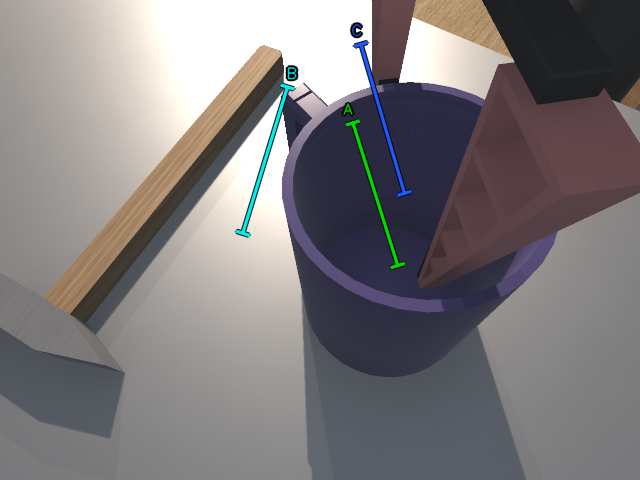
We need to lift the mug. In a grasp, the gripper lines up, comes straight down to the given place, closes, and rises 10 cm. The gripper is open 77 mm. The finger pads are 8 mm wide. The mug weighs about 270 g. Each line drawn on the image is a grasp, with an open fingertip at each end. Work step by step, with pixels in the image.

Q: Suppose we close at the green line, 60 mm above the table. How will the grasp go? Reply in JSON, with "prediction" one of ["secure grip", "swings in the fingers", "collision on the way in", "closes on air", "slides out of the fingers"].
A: Open fingertips: (352, 122) and (397, 265)
Way in: clear.
The fingers overlap it by 45 mm from their tips.
Width at the pads: 3 mm
Once gripped, the pads press on it head-on.
Weight: about 270 g
Center of mass: (385, 249), 36 mm horizontally from the middle of where it's gripped
The pads can hold that.
Answer: {"prediction": "secure grip"}
